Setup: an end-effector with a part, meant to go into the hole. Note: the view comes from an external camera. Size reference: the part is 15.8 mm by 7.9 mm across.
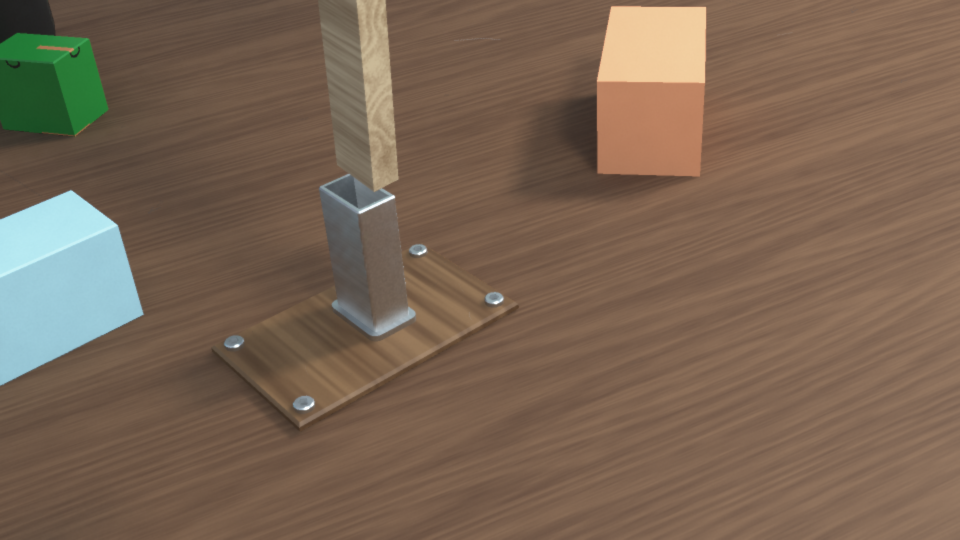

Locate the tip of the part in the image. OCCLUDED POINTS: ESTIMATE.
(367, 175)
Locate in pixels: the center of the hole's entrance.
(356, 191)
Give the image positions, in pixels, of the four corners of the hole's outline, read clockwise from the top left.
(324, 186), (353, 173), (388, 195), (359, 209)
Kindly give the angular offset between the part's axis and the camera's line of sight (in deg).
53.6
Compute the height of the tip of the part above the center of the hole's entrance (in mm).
24
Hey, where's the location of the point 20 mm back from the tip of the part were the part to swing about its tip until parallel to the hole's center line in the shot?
(358, 105)
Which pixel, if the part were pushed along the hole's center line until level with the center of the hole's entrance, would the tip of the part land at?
(378, 253)
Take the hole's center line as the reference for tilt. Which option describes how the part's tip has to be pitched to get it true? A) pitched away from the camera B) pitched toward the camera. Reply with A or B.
B
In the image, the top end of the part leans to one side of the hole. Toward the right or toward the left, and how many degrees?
Toward the right, 1.9°
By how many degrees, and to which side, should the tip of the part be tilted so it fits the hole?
1.9° to the right
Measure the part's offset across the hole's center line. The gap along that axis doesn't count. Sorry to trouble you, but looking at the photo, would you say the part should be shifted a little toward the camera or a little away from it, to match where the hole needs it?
away
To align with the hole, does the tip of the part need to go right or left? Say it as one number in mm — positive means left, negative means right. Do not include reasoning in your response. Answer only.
+4
